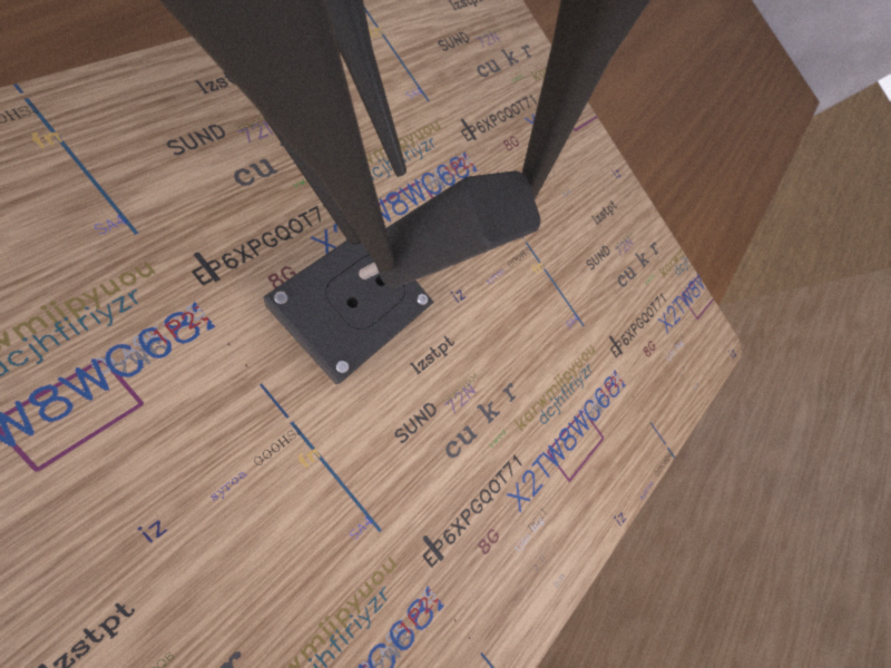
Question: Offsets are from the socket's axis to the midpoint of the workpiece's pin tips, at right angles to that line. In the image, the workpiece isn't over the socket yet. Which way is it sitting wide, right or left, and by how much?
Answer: Left, 1.0 mm
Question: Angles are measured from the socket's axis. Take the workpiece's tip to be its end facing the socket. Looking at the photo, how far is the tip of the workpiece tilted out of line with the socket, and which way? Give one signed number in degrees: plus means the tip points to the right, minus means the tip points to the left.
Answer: -20°
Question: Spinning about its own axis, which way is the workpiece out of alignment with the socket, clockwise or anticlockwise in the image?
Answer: It's out clockwise.
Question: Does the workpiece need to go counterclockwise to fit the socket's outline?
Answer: Yes
